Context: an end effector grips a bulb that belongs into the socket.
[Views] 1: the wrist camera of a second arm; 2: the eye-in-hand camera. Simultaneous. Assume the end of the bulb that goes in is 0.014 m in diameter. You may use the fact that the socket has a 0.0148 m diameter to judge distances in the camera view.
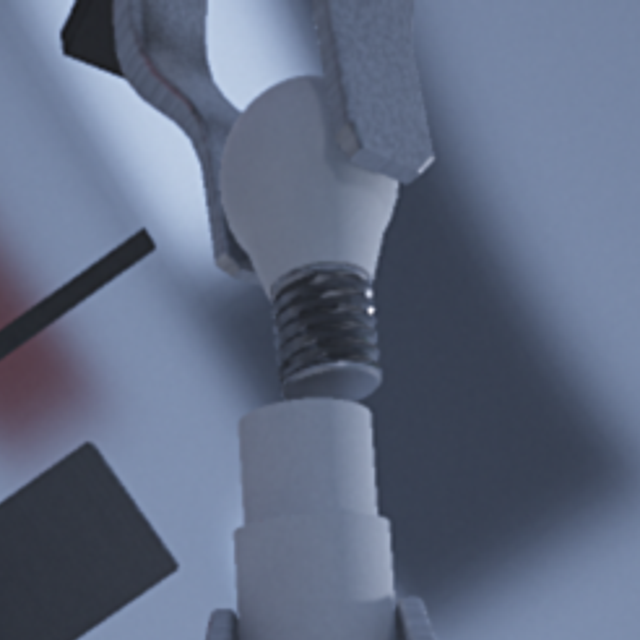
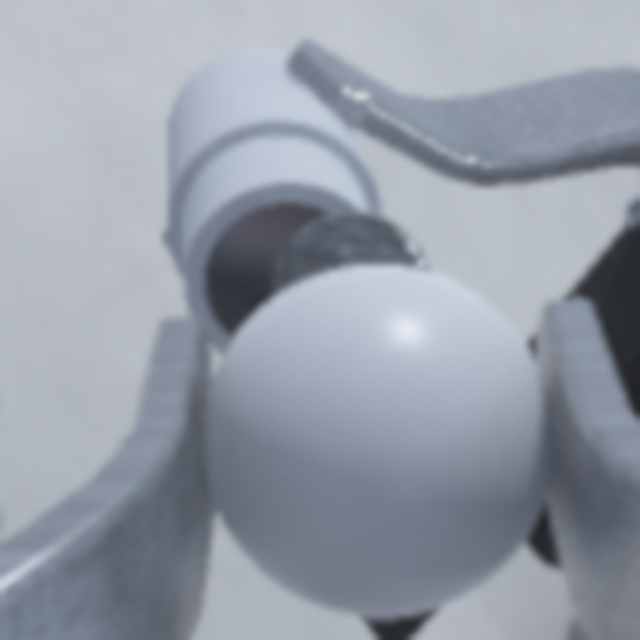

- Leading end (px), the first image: [330, 389]
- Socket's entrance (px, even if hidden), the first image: [304, 421]
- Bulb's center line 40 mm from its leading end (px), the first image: [300, 111]
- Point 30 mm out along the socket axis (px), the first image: [291, 212]
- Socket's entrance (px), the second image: [286, 281]
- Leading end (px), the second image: [351, 282]
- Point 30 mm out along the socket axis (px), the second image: [317, 432]
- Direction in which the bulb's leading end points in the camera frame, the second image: [0.00, -0.41, 0.91]
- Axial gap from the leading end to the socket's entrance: 0.0028 m
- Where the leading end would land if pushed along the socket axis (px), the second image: [347, 271]
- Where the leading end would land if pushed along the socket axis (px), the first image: [332, 410]
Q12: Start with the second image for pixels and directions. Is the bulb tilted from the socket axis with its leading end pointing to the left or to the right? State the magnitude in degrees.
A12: Right, 3 degrees
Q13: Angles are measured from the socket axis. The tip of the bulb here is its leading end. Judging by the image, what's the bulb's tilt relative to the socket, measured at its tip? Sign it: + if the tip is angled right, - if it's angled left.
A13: 3°
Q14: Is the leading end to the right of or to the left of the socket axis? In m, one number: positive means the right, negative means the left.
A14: 0.0055
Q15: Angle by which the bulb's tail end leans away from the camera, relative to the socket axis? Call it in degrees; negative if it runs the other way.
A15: 0
